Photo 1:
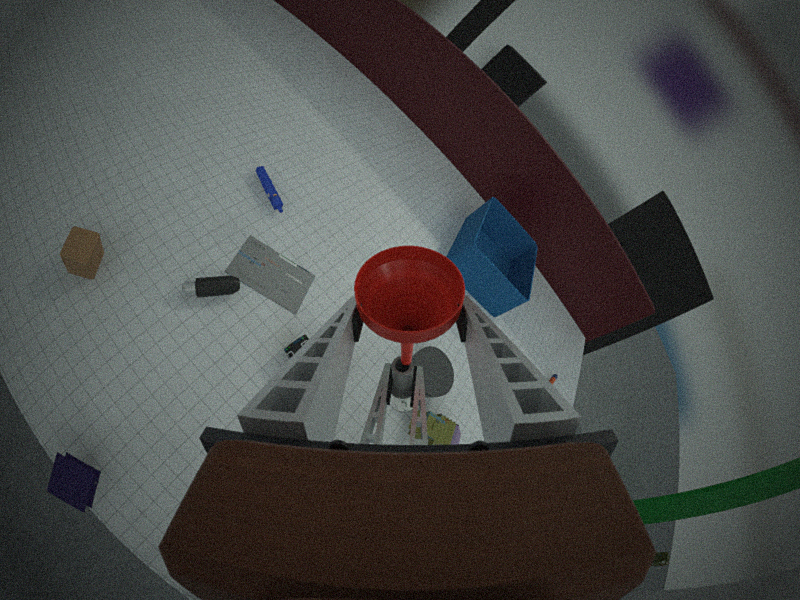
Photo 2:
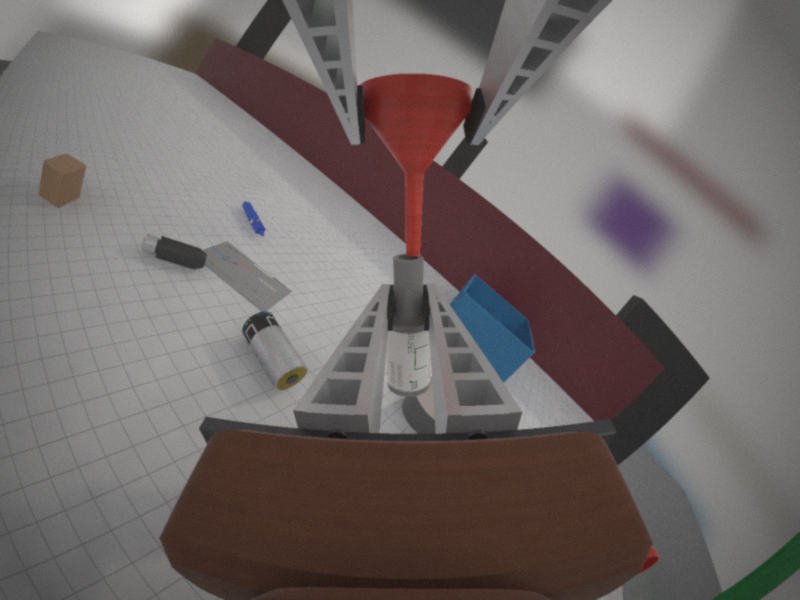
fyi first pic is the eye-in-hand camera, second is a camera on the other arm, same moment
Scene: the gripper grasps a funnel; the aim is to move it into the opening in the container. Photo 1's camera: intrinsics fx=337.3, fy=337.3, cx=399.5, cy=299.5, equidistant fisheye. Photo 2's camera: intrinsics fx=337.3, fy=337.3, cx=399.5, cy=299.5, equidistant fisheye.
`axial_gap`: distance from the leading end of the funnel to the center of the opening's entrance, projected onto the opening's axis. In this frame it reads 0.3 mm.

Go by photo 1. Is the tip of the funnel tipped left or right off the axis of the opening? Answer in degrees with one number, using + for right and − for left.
-2

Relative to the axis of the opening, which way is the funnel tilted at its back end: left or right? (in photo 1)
right
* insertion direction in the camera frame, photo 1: [0.02, 0.57, 0.82]
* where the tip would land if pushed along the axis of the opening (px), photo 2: (412, 255)
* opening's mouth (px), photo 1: (402, 365)
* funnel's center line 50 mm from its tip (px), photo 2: (414, 155)
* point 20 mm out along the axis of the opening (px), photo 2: (407, 217)

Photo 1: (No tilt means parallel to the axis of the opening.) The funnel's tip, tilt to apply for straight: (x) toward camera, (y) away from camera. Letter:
y

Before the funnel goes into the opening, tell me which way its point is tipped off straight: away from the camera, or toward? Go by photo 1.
Toward
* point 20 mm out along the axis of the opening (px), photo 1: (401, 353)
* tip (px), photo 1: (406, 360)
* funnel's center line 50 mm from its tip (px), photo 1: (408, 322)
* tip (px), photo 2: (412, 254)
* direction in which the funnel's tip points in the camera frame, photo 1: [0.00, 0.59, 0.81]

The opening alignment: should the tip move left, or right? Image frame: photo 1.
left

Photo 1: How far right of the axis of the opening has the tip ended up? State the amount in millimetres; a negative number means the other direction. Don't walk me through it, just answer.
2.9
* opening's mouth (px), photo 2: (408, 257)
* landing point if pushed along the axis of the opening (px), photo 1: (406, 360)

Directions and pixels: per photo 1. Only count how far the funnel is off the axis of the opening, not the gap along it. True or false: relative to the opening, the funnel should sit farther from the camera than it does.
False

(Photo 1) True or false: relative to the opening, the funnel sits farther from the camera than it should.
True
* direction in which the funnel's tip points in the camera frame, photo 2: [-0.01, 0.93, 0.37]

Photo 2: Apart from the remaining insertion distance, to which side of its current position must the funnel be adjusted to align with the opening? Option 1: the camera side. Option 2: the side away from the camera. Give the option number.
1

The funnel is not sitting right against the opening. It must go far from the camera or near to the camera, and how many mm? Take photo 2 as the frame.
Near to the camera, by 3.9 mm.
